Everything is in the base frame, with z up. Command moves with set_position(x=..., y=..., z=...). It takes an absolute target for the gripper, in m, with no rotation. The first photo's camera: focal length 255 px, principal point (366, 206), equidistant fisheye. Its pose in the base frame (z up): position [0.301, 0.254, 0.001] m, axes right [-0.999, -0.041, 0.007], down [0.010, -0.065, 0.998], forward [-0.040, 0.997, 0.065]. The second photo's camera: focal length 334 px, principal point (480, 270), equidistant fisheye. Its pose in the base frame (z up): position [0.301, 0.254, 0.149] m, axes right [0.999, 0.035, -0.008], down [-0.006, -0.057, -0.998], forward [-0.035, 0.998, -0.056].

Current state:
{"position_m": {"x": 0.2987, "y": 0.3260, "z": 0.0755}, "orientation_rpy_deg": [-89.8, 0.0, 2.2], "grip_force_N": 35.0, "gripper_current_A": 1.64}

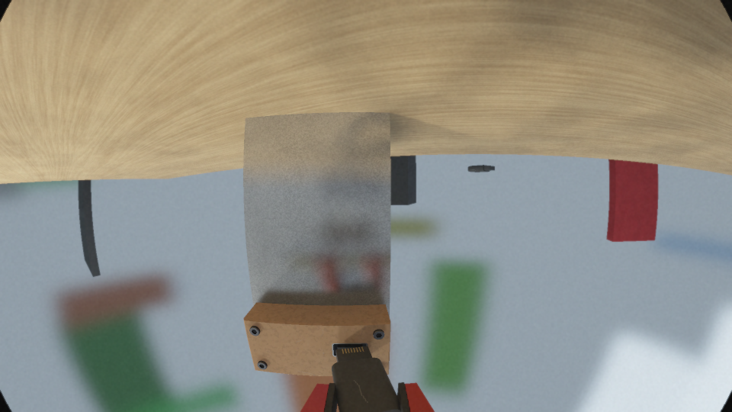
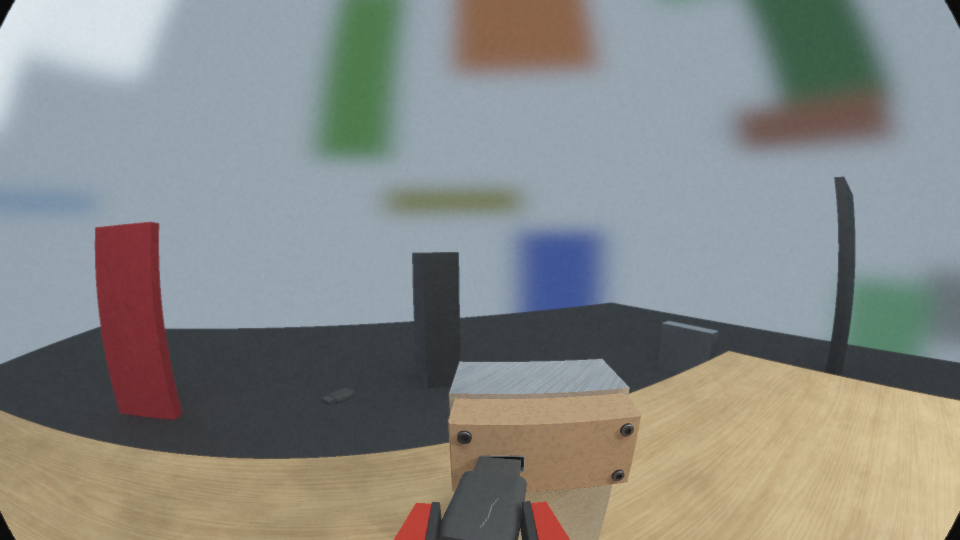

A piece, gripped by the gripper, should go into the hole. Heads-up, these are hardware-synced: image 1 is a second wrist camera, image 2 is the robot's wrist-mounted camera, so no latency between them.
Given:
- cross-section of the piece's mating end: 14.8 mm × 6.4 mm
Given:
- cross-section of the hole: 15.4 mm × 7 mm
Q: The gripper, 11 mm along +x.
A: set_position(x=0.3097, y=0.3260, z=0.0755)
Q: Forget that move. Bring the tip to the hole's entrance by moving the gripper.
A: set_position(x=0.2997, y=0.3273, z=0.0747)
